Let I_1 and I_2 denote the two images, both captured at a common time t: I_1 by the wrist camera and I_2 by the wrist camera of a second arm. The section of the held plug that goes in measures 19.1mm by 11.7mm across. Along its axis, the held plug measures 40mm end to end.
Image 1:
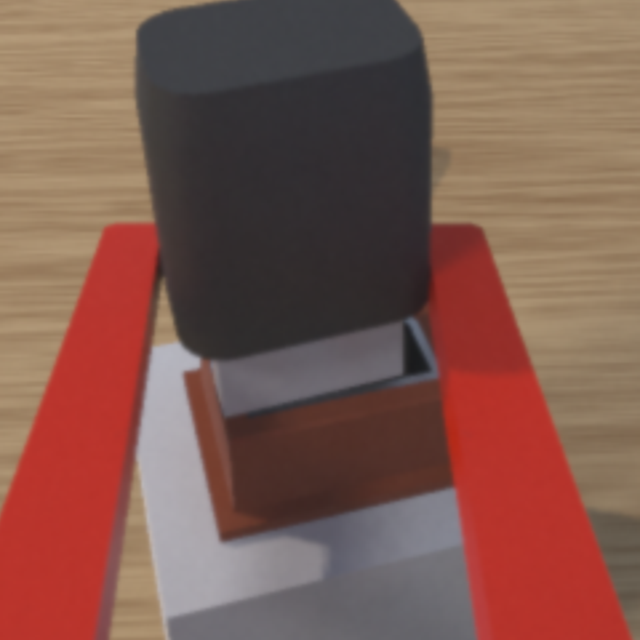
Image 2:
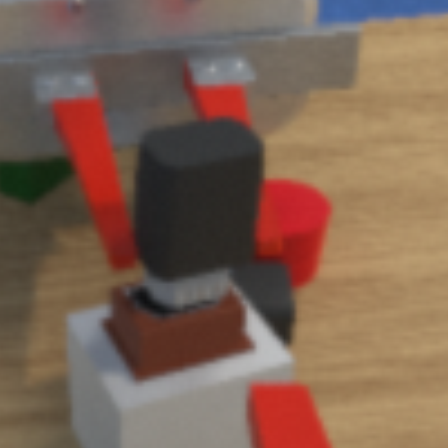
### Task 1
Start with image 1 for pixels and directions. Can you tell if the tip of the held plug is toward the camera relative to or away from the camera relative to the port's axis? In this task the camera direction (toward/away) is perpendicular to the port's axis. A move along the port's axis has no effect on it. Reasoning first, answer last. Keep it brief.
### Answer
Image 1: bottom at (300, 358), port at (329, 349)
Image 2: bottom at (189, 287), port at (177, 295)
Let g be the gap along the axis, d the offset away from image 1's camera, and s the offset to the right in image 1
s ≈ -3.2 mm
In image 1 it looks -0.9 mm out along the axis: 0.7 g + 0.72 d + 0.01 s = -0.9
In image 2 it looks 1.8 mm out along the axis: 0.79 g - 0.6 d - 0.11 s = 1.8
Solving: g = 0.5 mm, d = -1.7 mm
=> toward
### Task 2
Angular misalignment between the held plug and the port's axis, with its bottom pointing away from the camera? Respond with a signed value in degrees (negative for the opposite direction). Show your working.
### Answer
If it were straight, the held plug would be seen about 44° from end-on
It's seen about 45° from end-on
Its rear end leans 45 - 44 = 1° away from the camera, so its bottom points toward the camera
=> -1
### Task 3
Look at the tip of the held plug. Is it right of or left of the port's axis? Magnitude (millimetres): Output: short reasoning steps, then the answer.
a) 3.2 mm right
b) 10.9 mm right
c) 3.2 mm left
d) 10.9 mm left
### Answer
Bottom at (300, 358), port at (329, 349)
Gap along the axis ≈ 0.6 mm
Pushed straight in, it lands at (300, 361)
Its miss has a component of 28.9 px left
Scale that way ≈ 9.17 px/mm
Offset = 28.9 / 9.17 = 3.2 mm
=> c
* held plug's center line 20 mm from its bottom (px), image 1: (289, 210)
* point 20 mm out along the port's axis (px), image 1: (329, 206)
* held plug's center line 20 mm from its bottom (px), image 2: (195, 217)
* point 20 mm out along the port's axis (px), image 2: (178, 223)
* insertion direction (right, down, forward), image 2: [0.03, 0.81, 0.59]
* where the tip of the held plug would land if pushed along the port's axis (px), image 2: (189, 289)
